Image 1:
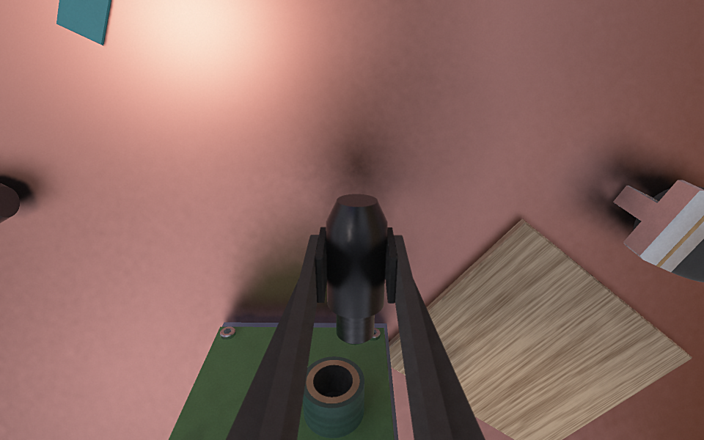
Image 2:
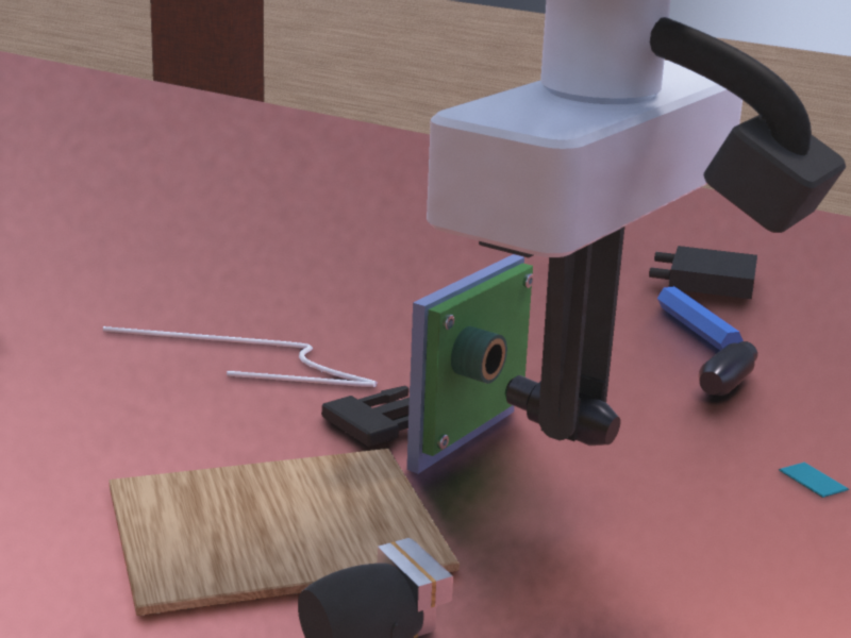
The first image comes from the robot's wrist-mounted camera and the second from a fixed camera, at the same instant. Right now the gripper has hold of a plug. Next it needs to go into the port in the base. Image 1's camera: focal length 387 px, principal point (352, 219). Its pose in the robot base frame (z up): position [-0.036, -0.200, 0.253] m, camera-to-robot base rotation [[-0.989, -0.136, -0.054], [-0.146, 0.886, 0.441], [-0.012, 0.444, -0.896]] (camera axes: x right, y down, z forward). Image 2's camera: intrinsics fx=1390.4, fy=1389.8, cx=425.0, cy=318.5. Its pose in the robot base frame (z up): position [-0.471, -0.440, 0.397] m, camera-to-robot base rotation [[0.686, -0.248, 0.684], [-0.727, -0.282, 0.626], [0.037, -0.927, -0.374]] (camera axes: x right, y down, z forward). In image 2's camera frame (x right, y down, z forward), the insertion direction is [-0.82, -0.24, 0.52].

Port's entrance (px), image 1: (333, 380)
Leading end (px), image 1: (355, 336)
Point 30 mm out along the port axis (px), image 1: (330, 312)
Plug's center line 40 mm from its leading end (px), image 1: (356, 229)
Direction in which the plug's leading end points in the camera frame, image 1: [-0.01, 0.93, 0.36]
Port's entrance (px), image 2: (493, 359)
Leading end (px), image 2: (510, 387)
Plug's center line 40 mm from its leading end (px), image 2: (592, 422)
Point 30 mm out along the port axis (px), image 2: (554, 377)
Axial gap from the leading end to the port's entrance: 14 mm
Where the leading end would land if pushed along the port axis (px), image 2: (483, 379)
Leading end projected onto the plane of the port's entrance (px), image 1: (354, 365)

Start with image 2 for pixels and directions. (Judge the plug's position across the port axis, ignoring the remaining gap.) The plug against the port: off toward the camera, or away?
toward the camera

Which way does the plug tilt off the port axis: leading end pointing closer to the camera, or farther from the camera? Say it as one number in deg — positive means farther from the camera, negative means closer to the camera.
-2

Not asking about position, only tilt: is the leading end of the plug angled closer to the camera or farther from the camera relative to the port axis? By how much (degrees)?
Closer, 2°

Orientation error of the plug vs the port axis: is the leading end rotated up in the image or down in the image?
Up

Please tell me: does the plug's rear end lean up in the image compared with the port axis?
No
